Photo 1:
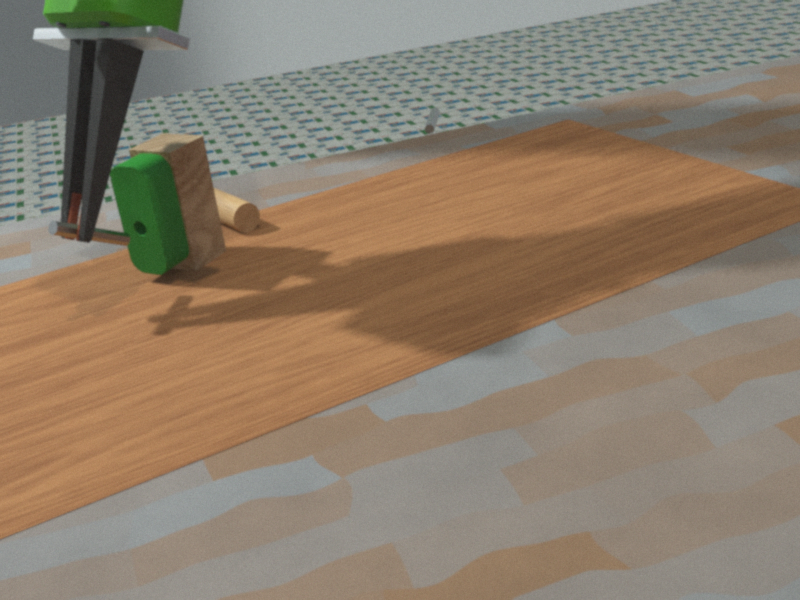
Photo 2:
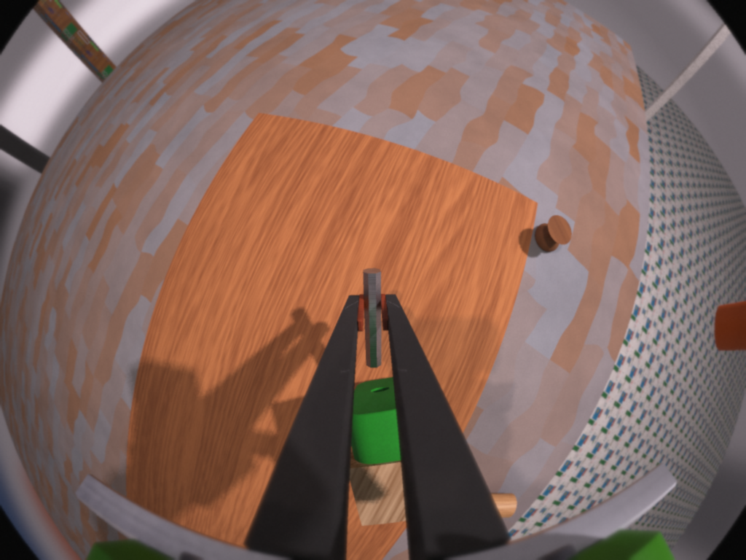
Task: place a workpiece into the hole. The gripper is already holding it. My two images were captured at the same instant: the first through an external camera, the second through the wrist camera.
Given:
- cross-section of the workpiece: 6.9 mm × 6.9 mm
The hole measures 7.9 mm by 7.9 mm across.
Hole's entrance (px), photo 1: x=140, y=228
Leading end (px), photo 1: x=125, y=239
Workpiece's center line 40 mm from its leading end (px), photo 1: x=60, y=228
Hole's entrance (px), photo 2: x=379, y=389
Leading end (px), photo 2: x=373, y=363
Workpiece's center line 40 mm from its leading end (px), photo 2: x=372, y=280
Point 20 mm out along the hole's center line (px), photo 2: x=372, y=347
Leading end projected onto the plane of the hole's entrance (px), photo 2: x=378, y=389
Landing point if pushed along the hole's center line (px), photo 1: x=141, y=230

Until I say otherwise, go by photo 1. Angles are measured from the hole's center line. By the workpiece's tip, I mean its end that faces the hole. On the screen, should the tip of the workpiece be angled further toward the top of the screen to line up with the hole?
Yes

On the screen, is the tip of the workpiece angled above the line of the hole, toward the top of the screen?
No

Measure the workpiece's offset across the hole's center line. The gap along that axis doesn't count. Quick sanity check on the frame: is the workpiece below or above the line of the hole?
Below

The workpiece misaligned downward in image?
Yes
